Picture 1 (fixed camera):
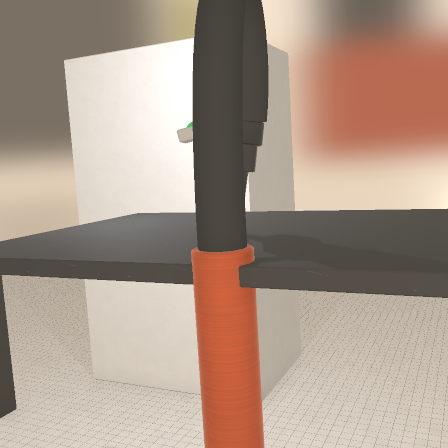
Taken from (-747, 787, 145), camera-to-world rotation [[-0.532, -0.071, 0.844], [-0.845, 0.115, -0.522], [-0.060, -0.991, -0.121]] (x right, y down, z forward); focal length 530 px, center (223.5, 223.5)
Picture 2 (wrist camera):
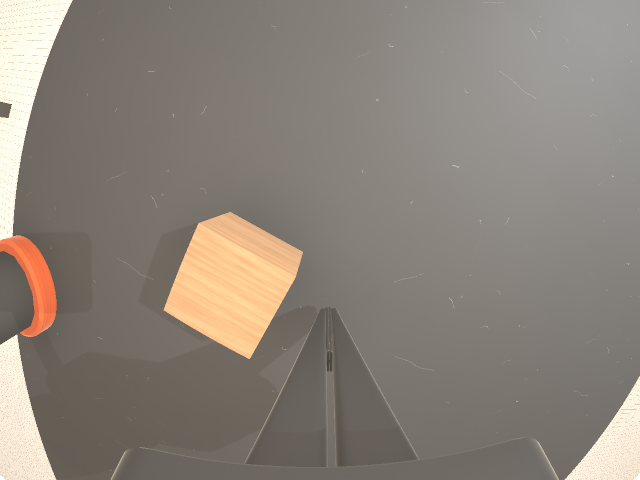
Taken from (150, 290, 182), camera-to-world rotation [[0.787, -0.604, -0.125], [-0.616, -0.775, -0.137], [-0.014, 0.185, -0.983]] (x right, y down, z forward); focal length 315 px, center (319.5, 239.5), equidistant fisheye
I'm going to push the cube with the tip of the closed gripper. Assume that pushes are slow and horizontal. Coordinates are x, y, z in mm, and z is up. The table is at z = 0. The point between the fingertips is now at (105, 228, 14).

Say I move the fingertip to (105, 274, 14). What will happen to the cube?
It slides, and turns counterclockwise by about 25° (seen from above).

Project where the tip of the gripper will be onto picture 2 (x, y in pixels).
(278, 257)
